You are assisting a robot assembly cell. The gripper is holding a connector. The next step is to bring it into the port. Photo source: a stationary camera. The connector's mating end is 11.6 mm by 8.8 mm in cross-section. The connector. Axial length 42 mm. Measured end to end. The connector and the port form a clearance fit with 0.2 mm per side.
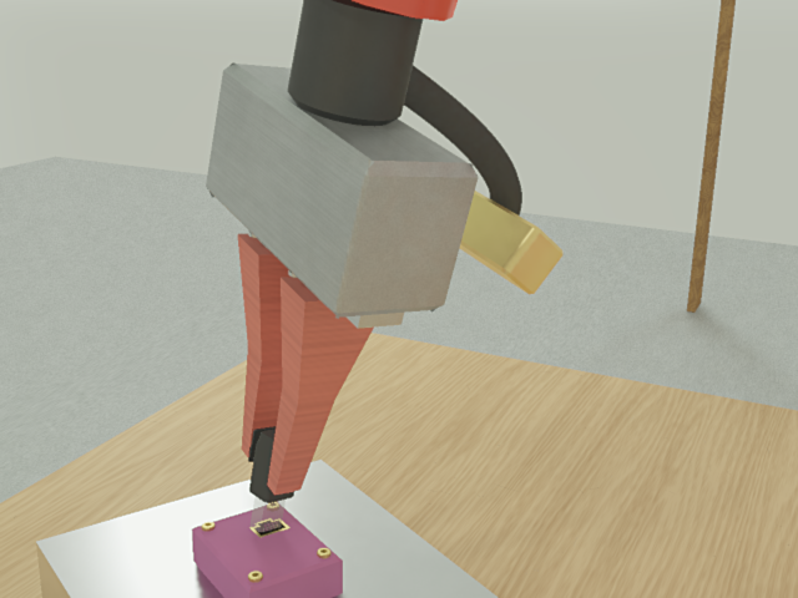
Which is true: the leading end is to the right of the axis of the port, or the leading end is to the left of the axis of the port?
left
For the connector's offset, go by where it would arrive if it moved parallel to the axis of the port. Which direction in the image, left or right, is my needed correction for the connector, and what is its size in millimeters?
Right, 2 mm
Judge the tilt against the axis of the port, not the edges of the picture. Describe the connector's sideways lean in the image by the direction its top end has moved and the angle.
Right, 11°
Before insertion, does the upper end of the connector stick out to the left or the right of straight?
right
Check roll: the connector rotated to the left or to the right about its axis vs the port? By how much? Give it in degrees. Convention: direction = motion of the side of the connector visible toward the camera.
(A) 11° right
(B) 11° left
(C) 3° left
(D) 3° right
A
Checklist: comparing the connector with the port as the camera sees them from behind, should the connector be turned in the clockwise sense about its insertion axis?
Yes
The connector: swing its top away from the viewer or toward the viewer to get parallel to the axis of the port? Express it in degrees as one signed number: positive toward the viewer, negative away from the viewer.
4
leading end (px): (265, 526)
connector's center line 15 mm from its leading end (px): (271, 494)
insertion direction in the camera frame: [-0.02, 0.95, 0.31]
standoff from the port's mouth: 0.001 m
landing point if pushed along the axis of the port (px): (265, 529)
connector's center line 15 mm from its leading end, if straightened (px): (264, 495)
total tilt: 11°
